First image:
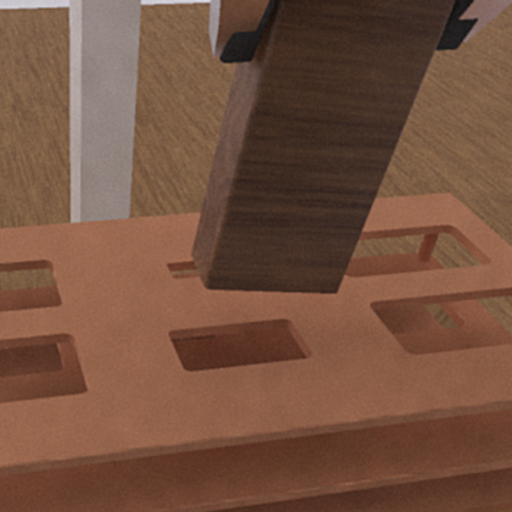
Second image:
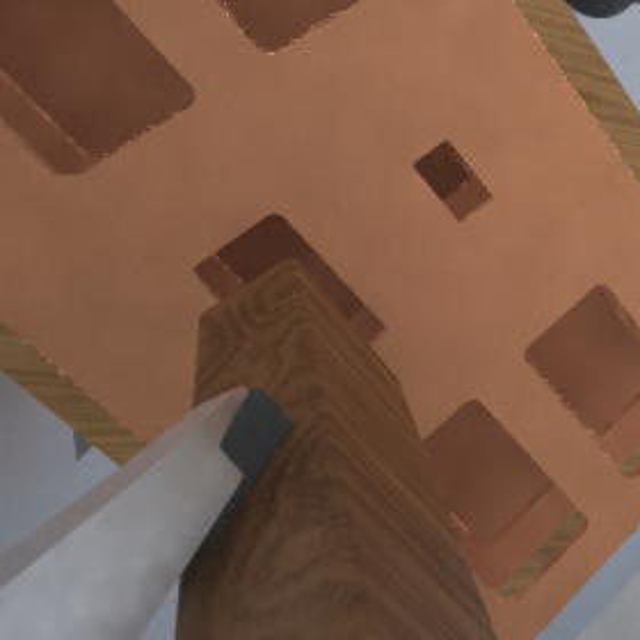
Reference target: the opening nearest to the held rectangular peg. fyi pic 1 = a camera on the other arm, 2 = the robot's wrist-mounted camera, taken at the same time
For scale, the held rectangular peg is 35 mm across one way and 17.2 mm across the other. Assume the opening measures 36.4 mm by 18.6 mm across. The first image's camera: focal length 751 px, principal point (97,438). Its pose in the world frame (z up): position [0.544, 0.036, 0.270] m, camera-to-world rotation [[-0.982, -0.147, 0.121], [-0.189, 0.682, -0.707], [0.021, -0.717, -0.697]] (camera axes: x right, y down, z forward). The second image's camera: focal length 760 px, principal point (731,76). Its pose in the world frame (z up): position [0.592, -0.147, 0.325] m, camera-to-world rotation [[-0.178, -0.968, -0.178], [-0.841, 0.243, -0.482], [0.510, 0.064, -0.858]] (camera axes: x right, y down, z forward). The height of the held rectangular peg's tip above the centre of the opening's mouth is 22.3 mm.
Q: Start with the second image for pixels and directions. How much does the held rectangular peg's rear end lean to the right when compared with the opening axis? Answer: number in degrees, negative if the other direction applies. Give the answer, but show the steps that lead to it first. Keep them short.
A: Tip at (306,353)
50 mm back along its center line: (338,526)
If it were straight, that would be at (317,499)
The difference has a component of 19.5 px to the right
At about 9.11 px/mm, that's 19.5 / 9.11 = 2.1 mm
Its rear end leans asin(2.1 / 50) = 2° that way, so its tip points to the left
So: +2

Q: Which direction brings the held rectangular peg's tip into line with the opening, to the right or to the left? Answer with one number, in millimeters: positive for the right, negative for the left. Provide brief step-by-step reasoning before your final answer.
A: Tip at (306,353), opening at (295,303)
Gap along the axis ≈ 22.3 mm
Pushed straight in, it lands at (302,313)
Its miss has a component of 7.3 px to the right
Scale that way ≈ 5.57 px/mm
Offset = 7.3 / 5.57 = 1.3 mm
So: -1.3

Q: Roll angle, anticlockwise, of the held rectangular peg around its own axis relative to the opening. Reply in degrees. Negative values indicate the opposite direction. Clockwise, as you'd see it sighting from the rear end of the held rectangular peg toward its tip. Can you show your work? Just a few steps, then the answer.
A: Across its tip, its midline runs from (260,385) to (350,322)
Matched to the opening, that would run from (262,387) to (348,320)
So it's rolled about 4° clockwise
So: -4

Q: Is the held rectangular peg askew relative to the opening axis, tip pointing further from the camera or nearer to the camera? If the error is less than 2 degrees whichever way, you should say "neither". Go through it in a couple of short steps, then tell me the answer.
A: If it were straight, the held rectangular peg would be seen about 21° from end-on
It's seen about 27° from end-on
Its rear end leans 27 - 21 = 6° further from the camera, so its tip points nearer to the camera
So: Nearer

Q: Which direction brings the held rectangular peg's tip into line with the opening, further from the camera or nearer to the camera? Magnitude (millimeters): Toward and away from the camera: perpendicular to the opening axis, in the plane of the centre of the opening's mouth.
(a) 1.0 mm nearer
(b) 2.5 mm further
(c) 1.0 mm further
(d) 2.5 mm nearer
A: d
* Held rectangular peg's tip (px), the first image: (263,272)
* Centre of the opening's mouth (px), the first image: (239,343)
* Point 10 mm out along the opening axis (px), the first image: (245,313)
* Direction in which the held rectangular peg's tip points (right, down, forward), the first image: [-0.12, 0.72, 0.69]
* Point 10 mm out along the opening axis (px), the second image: (295,319)
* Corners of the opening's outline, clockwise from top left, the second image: (187,271), (276,209), (390,330), (312,393)
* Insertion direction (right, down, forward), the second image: [-0.51, -0.06, 0.86]
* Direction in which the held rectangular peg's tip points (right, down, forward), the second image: [-0.55, -0.15, 0.82]
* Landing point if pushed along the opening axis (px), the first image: (249,343)

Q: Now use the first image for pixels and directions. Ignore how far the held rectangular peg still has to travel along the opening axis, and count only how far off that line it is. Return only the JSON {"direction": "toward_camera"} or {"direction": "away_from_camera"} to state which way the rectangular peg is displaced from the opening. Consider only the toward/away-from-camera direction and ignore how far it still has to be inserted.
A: {"direction": "away_from_camera"}

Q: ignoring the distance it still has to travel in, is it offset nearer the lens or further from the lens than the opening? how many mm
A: further from the lens, 1.0 mm
